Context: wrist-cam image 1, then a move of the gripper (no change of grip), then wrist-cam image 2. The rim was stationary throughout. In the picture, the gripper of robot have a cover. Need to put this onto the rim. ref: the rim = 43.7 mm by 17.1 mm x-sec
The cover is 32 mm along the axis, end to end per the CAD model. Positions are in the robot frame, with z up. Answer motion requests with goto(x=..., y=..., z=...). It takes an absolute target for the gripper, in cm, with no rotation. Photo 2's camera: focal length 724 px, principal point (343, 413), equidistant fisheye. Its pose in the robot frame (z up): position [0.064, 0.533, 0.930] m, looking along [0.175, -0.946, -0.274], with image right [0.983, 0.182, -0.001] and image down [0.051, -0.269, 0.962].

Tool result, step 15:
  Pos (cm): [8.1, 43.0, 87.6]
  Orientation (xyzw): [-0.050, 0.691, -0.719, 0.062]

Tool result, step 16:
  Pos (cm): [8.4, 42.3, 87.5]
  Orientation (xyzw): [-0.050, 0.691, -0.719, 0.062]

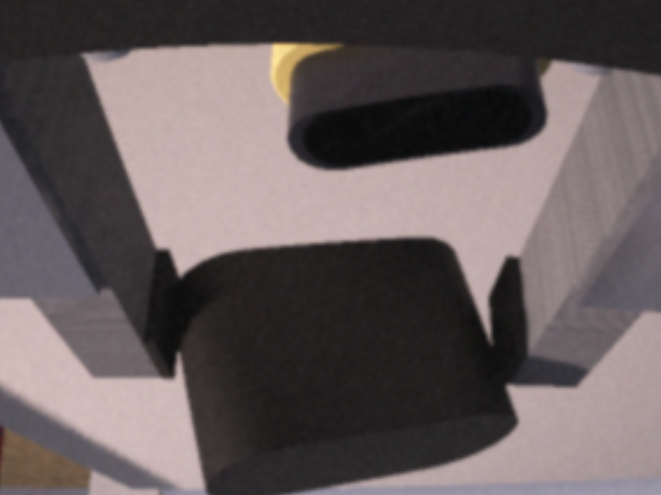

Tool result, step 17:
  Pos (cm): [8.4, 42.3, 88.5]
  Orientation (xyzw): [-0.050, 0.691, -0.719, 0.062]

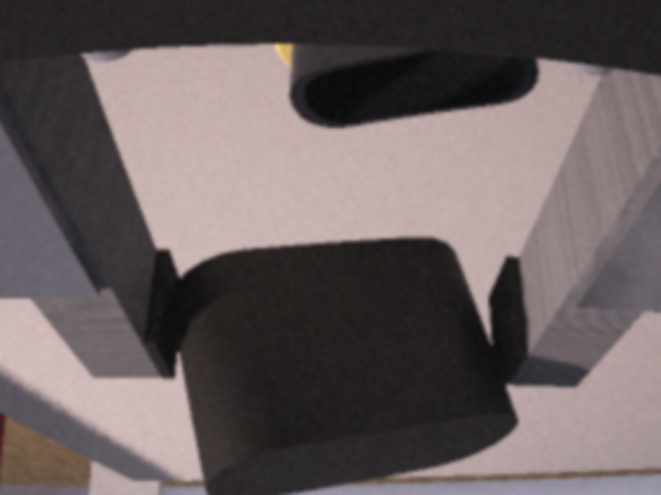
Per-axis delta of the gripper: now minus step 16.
[0.0, 0.0, 1.0]
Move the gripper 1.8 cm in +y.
goto(x=8.4, y=44.1, z=88.5)
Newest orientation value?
[-0.050, 0.691, -0.719, 0.062]
